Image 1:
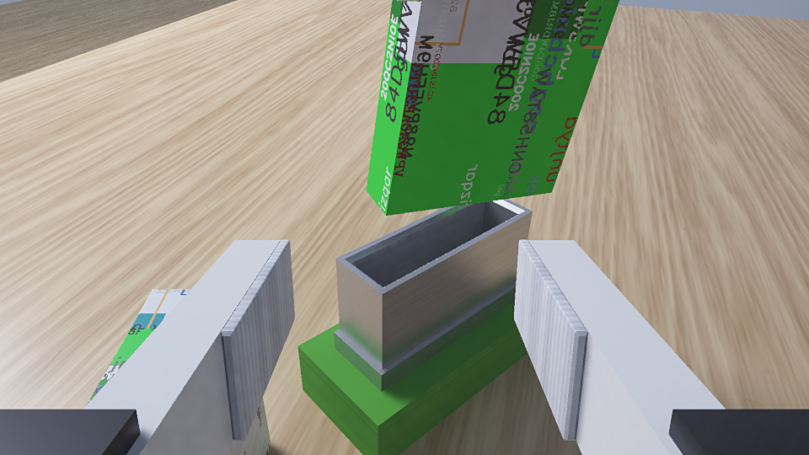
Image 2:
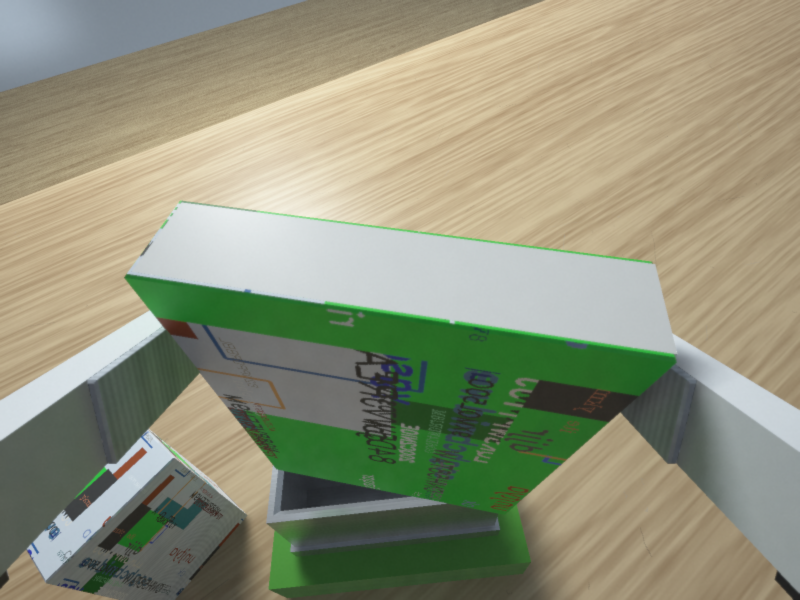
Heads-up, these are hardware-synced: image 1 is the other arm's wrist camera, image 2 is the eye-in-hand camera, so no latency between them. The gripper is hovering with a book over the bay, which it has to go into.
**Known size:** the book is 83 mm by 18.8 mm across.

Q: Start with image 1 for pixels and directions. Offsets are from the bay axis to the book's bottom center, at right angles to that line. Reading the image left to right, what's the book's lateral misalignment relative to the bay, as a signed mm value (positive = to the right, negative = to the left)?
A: +8 mm

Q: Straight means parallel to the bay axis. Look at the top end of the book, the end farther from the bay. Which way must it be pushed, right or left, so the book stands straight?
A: Left

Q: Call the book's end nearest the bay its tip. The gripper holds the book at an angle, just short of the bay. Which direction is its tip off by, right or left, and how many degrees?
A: Left, 7.6 degrees

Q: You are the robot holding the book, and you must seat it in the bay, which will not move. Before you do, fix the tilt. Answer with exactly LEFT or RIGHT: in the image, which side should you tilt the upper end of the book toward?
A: LEFT

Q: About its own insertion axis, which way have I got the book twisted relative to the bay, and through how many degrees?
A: Clockwise, through 14.9 degrees.

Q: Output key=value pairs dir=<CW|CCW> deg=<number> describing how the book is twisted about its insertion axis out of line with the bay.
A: dir=CW deg=14.9

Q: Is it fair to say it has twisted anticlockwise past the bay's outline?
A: No

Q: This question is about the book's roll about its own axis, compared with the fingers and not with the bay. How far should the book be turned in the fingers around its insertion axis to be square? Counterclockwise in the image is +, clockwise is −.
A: 10.5°

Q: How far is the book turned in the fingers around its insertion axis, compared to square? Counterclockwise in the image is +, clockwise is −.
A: -10.5°

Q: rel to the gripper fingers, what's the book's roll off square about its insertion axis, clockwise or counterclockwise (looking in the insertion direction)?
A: clockwise

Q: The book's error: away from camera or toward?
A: Away from the camera.
